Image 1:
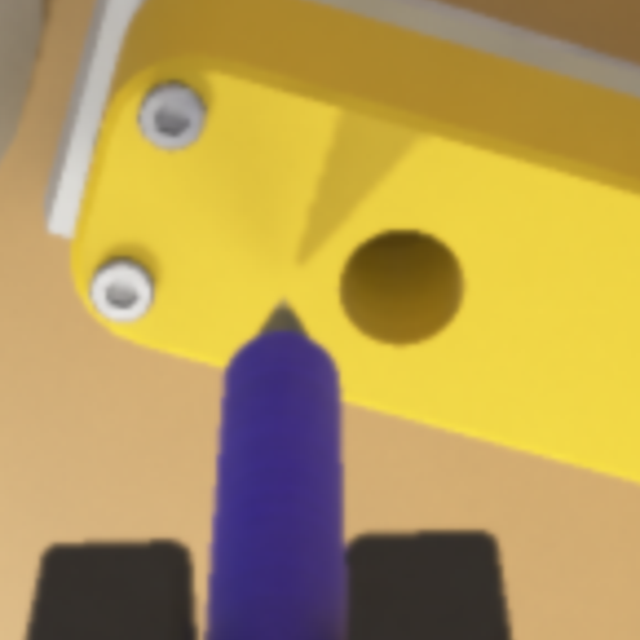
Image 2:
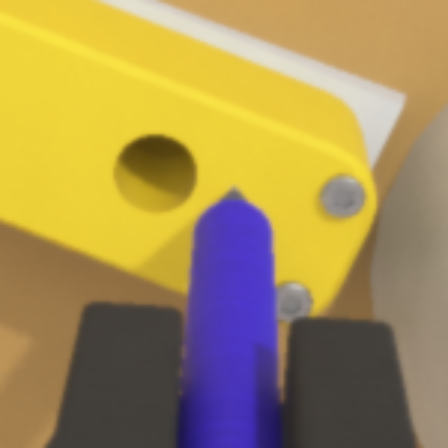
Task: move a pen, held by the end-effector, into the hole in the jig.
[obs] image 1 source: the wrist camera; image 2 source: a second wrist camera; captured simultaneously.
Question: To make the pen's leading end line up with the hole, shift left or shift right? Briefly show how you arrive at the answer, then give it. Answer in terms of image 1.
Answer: Leading end at (283, 303), hole at (401, 288)
Gap along the axis ≈ 3.1 mm
Pushed straight in, it lands at (283, 289)
Its miss has a component of 117.8 px left
Scale that way ≈ 11.33 px/mm
Offset = 117.8 / 11.33 = 10.4 mm
Answer: right

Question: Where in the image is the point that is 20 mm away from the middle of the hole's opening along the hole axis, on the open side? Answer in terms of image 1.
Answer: (410, 385)

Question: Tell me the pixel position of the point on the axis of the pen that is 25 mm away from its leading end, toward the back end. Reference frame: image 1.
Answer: (280, 430)

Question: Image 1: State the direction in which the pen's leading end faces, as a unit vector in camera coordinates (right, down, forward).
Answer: [0.03, -0.50, 0.86]

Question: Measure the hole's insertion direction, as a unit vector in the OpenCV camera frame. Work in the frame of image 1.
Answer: [0.03, -0.50, 0.86]

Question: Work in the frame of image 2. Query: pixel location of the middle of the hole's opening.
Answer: (155, 174)

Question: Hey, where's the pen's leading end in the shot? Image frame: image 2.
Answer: (233, 189)

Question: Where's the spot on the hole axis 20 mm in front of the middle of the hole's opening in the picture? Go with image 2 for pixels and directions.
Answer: (146, 229)

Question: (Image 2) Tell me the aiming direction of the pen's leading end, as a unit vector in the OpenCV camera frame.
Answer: [0.12, -0.37, 0.92]

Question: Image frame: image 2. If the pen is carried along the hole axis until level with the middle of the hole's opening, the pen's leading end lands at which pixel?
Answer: (234, 181)
